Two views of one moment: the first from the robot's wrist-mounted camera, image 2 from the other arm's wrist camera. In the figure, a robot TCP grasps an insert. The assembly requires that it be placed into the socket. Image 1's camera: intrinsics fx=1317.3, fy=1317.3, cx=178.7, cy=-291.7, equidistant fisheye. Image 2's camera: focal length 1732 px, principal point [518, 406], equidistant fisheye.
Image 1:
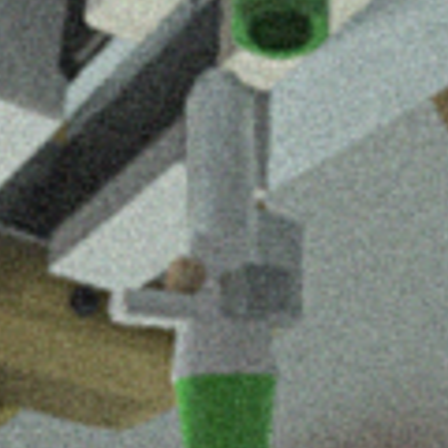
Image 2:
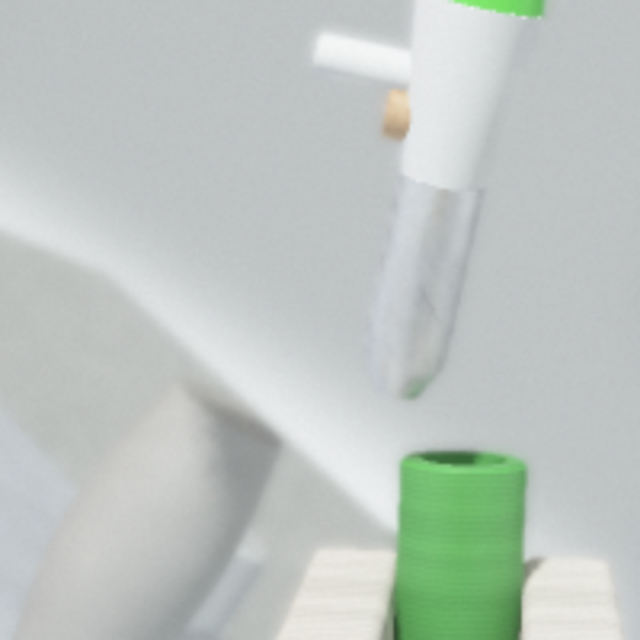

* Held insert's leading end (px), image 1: [218, 75]
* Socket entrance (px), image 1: [280, 31]
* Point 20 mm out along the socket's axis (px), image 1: [281, 200]
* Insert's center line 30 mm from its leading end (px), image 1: [225, 378]
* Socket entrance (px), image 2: [463, 458]
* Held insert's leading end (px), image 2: [396, 390]
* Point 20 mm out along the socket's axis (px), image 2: [473, 201]
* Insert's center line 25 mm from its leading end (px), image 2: [466, 70]
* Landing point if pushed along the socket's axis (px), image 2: [394, 462]
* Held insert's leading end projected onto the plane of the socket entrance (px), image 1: [220, 31]

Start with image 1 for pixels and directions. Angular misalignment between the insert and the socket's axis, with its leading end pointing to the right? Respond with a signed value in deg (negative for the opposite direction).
-3

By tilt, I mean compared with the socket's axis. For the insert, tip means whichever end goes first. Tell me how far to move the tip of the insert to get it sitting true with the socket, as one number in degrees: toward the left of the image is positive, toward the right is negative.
-3°

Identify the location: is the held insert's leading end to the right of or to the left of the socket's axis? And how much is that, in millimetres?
Left, 6.1 mm

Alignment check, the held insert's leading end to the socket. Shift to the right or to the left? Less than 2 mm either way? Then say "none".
Right

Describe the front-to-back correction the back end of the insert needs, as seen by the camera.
Leaning toward the camera
